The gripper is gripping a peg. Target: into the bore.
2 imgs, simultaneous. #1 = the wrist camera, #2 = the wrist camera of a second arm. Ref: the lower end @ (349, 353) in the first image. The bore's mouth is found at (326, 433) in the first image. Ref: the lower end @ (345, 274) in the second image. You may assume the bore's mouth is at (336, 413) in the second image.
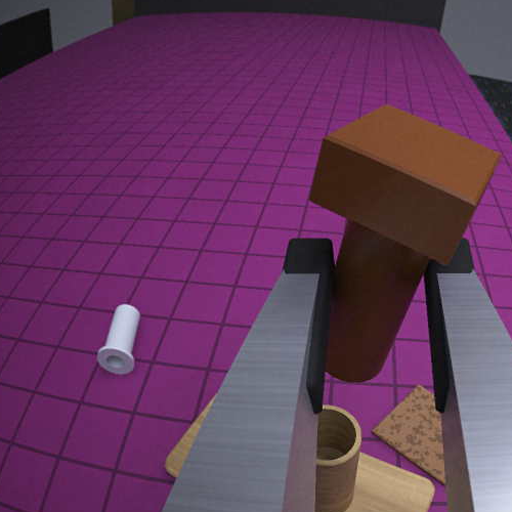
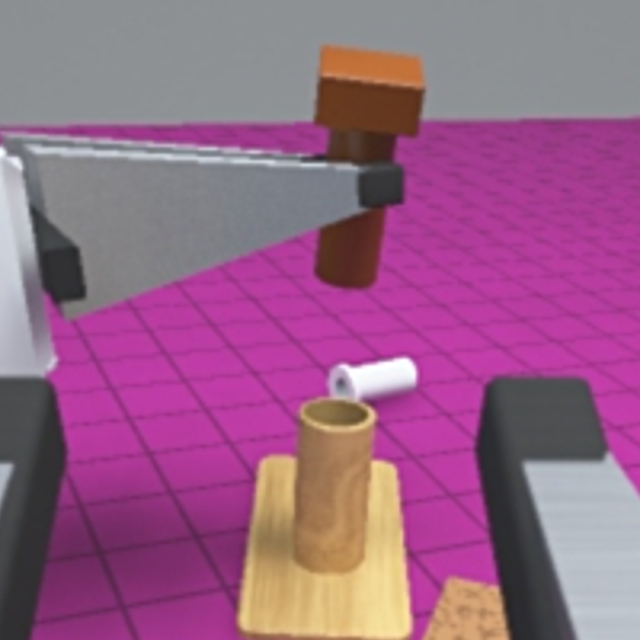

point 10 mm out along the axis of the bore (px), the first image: (326, 416)
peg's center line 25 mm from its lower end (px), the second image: (357, 182)
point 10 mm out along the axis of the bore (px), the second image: (338, 380)
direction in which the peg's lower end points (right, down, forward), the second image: [-0.12, 0.80, 0.59]
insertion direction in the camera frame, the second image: [-0.06, 0.88, 0.47]
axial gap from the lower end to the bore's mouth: 42 mm
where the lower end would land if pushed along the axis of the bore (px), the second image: (336, 421)
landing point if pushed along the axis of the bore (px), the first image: (342, 441)
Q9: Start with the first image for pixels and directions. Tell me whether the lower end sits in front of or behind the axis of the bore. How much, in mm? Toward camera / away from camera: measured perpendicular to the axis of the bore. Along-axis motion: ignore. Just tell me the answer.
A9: in front, 2 mm
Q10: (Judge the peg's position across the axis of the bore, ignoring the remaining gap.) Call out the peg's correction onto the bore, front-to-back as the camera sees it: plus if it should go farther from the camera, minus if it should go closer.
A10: +2 mm
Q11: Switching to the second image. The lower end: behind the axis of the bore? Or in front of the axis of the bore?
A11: in front
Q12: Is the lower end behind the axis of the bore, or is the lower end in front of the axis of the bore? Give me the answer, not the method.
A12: in front
